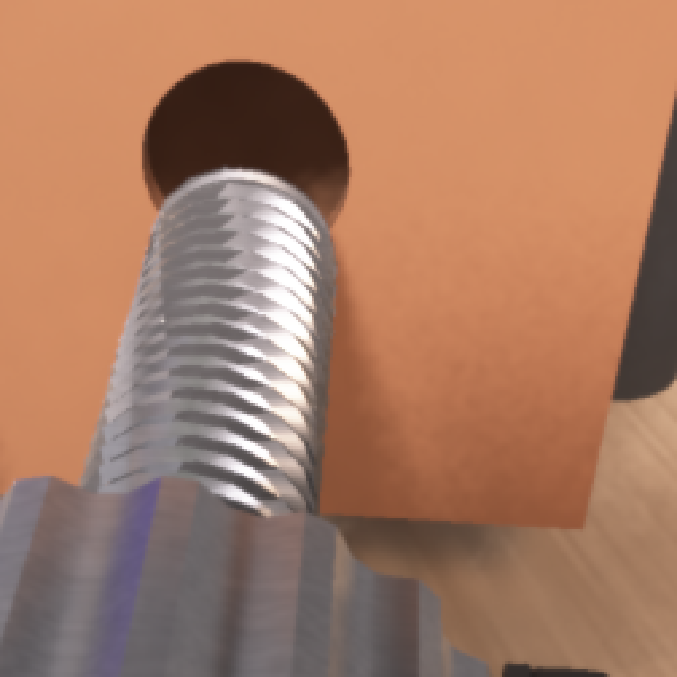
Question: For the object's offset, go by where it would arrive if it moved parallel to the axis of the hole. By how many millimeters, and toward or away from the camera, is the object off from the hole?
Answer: 9 mm away from the camera.
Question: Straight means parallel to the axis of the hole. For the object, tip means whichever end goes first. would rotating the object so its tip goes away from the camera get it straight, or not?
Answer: yes
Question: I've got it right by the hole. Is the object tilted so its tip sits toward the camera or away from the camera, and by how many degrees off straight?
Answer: Tip toward the camera, 2°
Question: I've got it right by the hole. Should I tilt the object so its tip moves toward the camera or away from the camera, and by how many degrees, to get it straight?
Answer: Tip away from the camera, 2°
